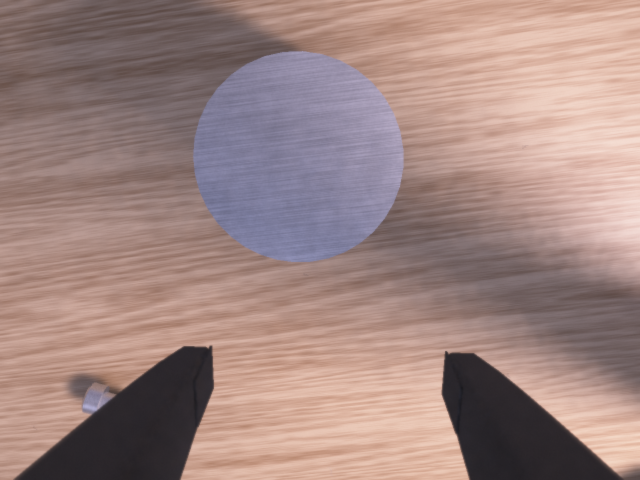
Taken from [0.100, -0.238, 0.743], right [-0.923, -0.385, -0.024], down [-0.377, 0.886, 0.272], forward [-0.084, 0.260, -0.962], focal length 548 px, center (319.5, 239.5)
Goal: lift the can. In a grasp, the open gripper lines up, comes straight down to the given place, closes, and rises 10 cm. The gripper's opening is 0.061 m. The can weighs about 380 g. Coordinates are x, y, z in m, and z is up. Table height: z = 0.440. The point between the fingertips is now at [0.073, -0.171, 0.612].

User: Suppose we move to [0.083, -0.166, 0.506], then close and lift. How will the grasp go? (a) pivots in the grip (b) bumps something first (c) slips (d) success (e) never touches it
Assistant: c

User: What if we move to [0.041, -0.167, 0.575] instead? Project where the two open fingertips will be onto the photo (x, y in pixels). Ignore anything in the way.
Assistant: [320, 354] and [502, 359]

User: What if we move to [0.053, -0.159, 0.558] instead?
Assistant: [284, 338] and [449, 342]
